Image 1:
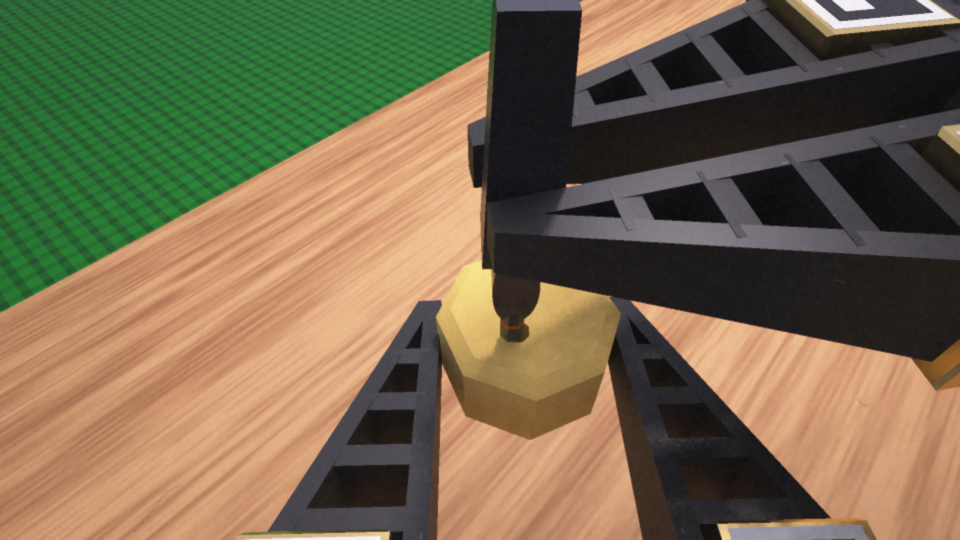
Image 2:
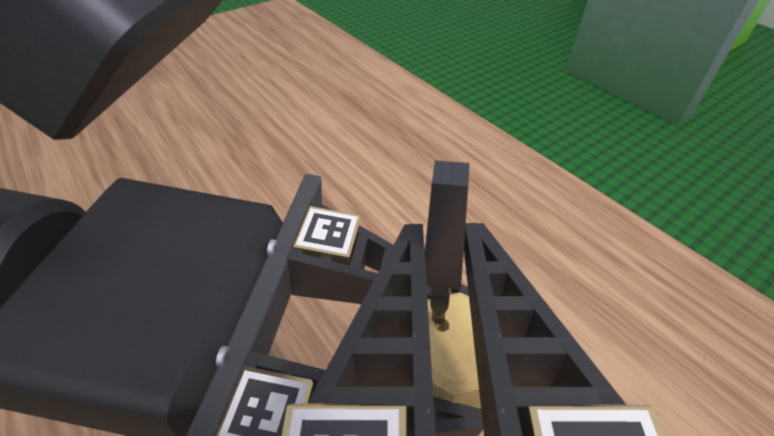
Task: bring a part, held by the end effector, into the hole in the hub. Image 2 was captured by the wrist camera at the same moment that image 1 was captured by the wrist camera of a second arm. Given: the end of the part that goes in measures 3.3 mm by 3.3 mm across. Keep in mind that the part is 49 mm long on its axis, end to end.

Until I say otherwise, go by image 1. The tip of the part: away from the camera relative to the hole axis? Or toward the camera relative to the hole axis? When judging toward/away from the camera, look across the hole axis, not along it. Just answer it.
Toward
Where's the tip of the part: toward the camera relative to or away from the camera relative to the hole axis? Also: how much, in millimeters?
Toward, 1.2 mm
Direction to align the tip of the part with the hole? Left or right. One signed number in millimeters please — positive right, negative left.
0.8
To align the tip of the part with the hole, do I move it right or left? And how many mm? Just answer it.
Right, 0.8 mm
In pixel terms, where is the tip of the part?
[511, 332]
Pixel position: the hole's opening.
[516, 331]
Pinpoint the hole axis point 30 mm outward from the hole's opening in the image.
[528, 180]
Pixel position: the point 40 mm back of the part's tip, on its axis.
[528, 94]
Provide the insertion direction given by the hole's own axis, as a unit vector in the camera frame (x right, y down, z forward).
[0.00, 0.64, 0.76]
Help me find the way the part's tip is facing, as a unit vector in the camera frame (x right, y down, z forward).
[0.00, 0.65, 0.76]
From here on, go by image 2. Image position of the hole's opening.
[441, 325]
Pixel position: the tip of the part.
[438, 318]
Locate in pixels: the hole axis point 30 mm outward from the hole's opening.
[448, 250]
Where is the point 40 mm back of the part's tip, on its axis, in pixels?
[447, 209]
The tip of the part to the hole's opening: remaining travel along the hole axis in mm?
1.2 mm
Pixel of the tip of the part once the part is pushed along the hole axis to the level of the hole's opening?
[438, 321]
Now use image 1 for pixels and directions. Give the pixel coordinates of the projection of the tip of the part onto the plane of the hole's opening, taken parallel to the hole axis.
[510, 337]
